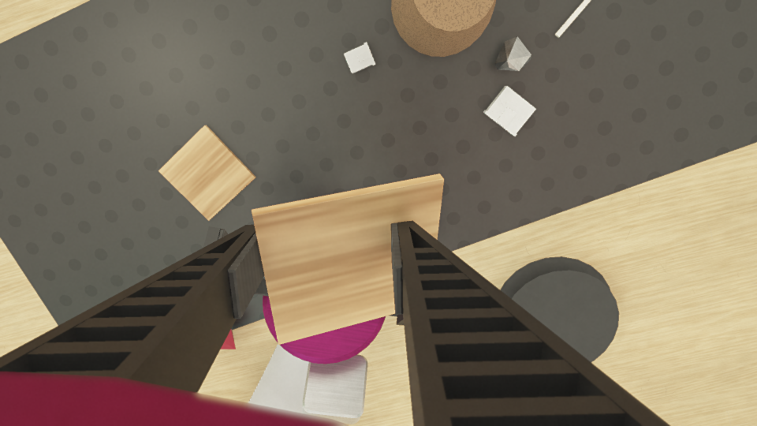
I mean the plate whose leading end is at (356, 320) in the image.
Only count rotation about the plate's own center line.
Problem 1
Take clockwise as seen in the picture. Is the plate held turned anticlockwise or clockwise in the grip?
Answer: Anticlockwise
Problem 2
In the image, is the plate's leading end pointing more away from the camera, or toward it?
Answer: Away
